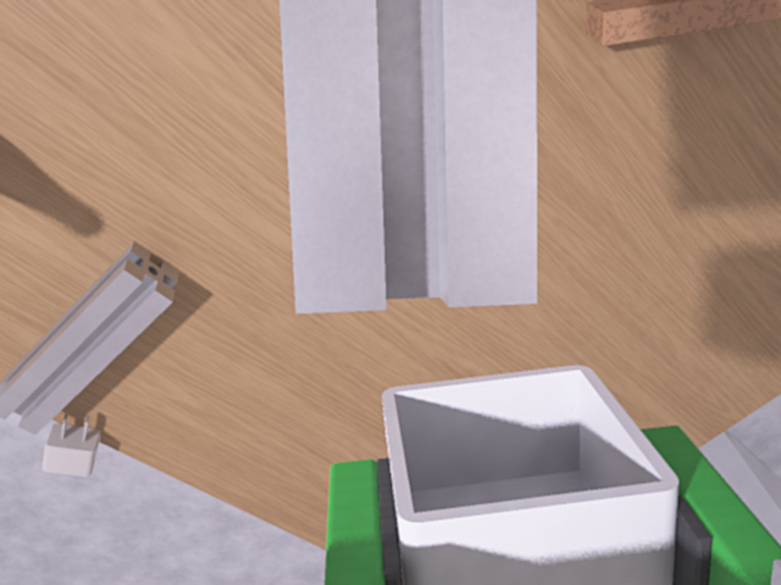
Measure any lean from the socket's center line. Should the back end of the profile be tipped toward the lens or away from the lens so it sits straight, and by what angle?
Toward the lens, 12°
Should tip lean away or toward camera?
away
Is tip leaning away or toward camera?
toward
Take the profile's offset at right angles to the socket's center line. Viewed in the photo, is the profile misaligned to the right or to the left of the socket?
Left
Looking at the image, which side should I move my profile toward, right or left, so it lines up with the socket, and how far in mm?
Right, 13 mm
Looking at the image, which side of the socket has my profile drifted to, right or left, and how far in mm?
Left, 13 mm
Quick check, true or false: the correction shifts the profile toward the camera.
True
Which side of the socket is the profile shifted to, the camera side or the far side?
The far side, 6 mm.
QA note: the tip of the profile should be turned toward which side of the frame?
Right
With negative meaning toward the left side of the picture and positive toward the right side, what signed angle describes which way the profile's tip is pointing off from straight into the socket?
-3°
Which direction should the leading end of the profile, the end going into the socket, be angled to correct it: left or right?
right
